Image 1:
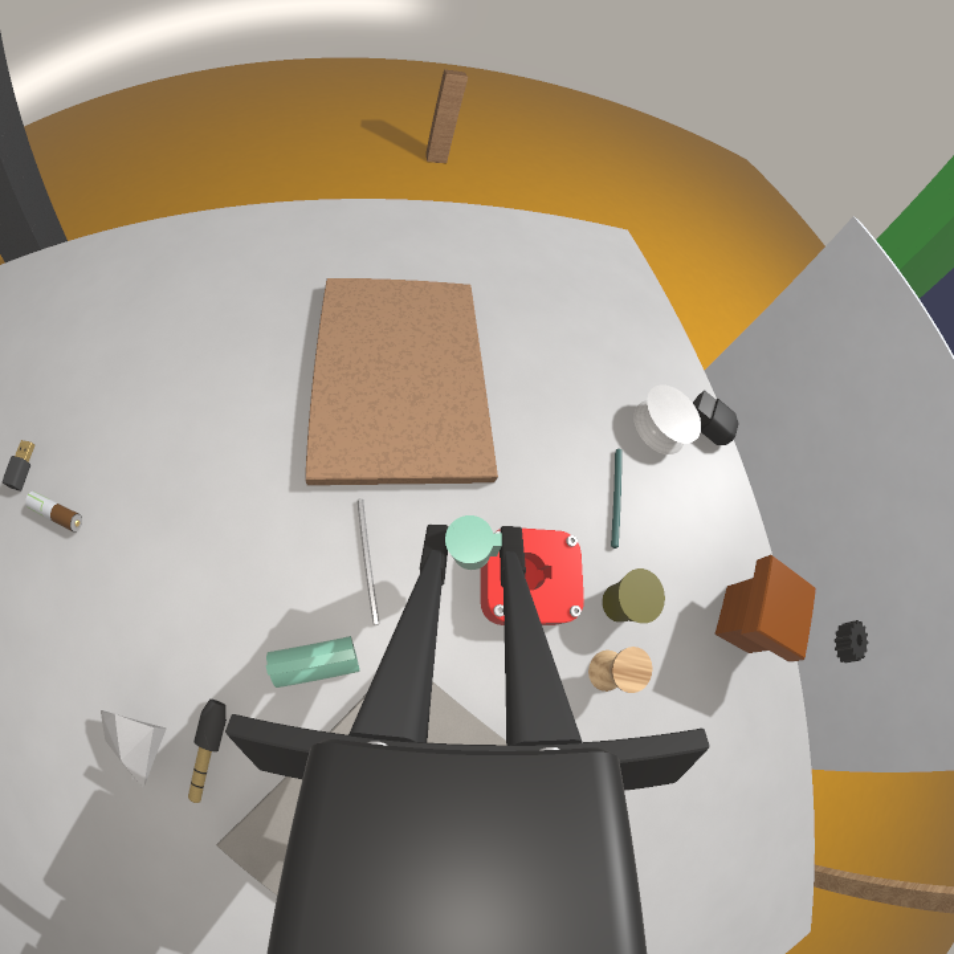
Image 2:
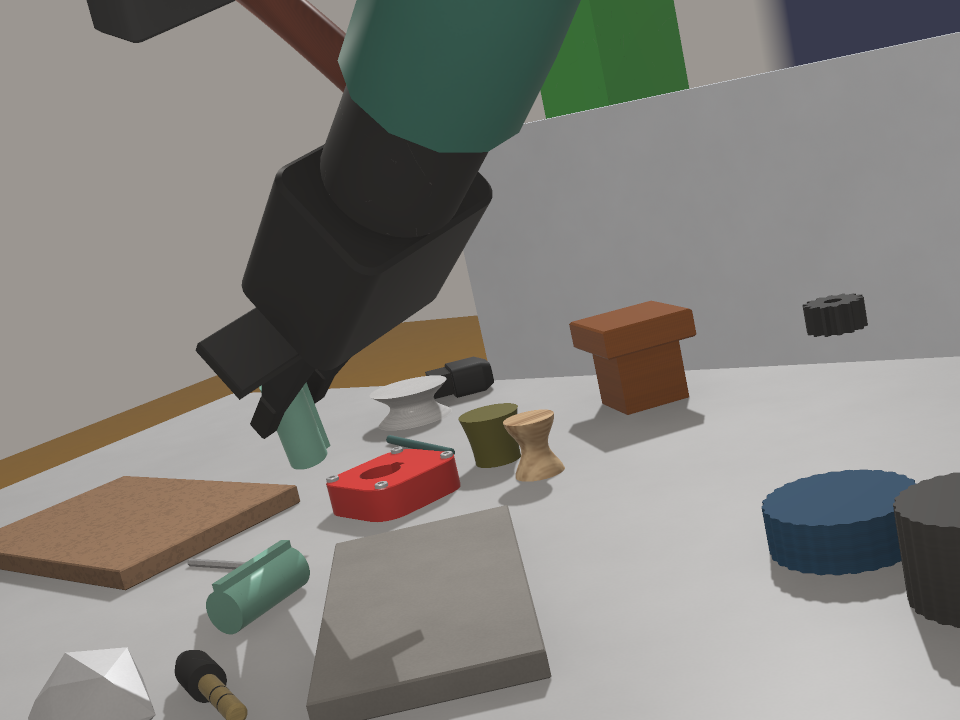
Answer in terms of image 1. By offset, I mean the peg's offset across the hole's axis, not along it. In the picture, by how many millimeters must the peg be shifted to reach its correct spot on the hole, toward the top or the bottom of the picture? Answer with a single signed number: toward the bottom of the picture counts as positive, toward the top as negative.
+3.9 mm
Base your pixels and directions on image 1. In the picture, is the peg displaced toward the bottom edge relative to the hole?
No
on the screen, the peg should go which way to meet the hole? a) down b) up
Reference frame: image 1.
a
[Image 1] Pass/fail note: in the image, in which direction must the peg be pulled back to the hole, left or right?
Right
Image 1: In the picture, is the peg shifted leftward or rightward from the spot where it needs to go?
It's shifted leftward.
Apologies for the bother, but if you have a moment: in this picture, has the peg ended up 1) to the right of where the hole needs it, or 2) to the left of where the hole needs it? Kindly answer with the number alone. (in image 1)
2
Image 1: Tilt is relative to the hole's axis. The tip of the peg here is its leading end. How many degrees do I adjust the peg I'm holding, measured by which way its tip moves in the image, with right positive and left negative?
-13°
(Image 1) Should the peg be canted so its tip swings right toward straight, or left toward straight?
Left
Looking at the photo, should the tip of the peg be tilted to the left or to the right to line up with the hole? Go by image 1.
To the left.
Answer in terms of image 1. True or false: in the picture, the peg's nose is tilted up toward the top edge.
True
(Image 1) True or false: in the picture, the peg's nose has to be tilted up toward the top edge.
False
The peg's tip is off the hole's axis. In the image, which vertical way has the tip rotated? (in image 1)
Up
